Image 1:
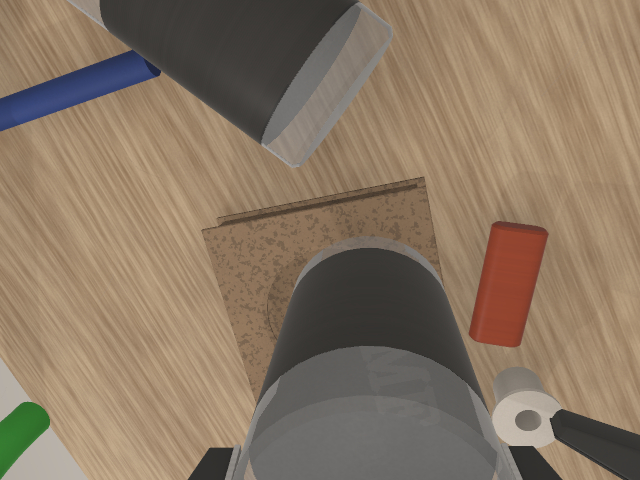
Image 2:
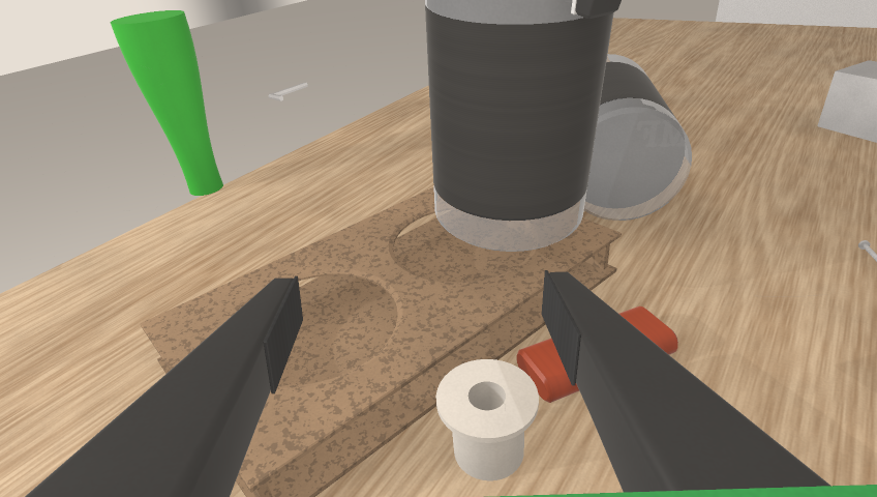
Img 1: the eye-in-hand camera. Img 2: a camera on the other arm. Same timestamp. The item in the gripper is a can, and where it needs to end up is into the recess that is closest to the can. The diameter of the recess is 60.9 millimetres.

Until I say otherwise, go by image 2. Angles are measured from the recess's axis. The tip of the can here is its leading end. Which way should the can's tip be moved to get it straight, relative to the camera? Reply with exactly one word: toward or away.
toward
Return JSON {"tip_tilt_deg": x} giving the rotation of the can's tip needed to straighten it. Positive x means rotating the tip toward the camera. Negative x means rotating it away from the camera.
{"tip_tilt_deg": 4}
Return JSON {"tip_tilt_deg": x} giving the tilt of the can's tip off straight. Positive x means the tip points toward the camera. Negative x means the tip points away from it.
{"tip_tilt_deg": -4}
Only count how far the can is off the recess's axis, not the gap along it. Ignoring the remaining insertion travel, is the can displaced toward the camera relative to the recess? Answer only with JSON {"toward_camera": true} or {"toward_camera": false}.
{"toward_camera": true}
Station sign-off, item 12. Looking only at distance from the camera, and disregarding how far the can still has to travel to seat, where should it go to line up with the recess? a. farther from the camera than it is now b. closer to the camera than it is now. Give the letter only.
a
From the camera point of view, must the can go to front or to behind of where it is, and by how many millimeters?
To behind, 5.9 mm
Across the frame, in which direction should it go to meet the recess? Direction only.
left
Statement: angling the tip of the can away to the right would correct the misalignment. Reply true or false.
true
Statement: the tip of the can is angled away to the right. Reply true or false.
false
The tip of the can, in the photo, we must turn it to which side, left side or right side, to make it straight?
right
